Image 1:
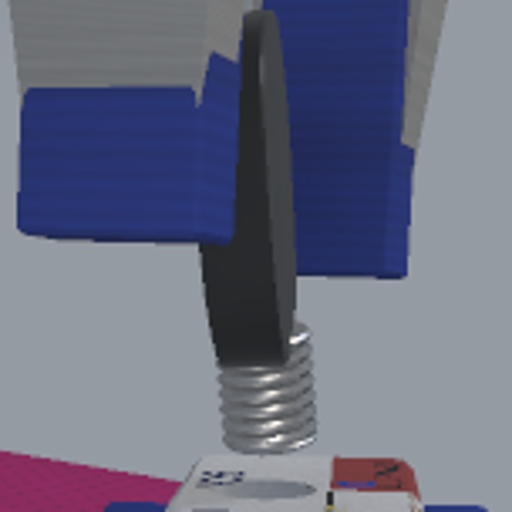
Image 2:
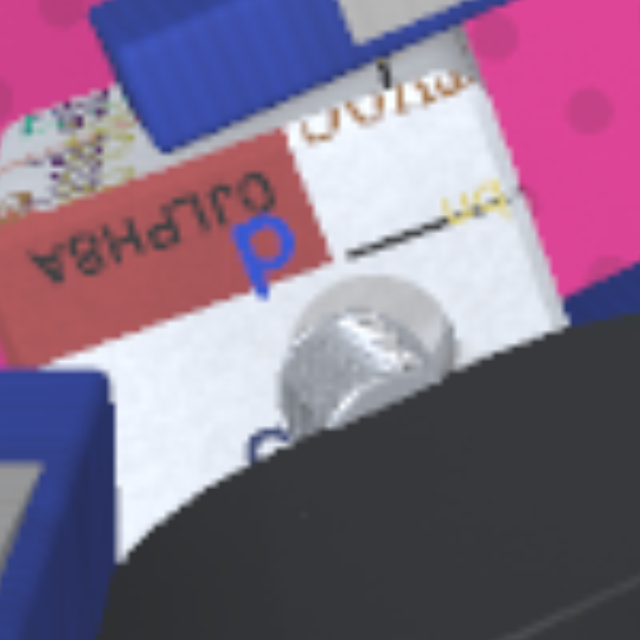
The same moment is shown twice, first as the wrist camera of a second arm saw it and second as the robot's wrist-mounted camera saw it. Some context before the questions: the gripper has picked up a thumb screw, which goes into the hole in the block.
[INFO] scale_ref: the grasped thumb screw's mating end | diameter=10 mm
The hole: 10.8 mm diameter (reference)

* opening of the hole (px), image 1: (263, 489)
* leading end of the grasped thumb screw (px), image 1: (270, 439)
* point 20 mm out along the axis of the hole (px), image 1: (265, 290)
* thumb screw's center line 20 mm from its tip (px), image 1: (255, 245)
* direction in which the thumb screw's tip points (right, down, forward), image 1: [0.07, 0.93, 0.37]
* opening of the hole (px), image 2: (373, 354)
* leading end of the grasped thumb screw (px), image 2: (350, 381)
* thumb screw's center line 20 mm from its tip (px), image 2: (443, 504)
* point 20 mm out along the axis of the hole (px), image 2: (392, 474)
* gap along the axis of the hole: 4.9 mm
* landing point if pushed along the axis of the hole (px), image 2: (346, 354)
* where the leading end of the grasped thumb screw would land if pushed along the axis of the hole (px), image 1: (270, 486)
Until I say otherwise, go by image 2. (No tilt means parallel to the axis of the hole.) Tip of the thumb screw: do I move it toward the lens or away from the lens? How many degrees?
Away from the lens, 2°
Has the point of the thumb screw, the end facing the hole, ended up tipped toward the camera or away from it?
Toward the camera
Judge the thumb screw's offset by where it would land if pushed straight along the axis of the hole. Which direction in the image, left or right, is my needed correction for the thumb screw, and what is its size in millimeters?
Right, 1.7 mm
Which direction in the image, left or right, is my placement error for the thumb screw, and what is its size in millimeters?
Left, 1.7 mm
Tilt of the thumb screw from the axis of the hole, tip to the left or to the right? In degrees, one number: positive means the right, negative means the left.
-12
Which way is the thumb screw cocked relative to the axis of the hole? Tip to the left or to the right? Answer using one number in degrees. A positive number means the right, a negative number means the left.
-12
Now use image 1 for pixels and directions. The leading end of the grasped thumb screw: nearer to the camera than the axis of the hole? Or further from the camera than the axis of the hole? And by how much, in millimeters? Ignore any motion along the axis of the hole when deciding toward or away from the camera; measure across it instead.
1.6 mm further
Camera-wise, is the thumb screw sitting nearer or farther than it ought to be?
farther
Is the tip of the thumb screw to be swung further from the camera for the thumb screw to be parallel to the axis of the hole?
no
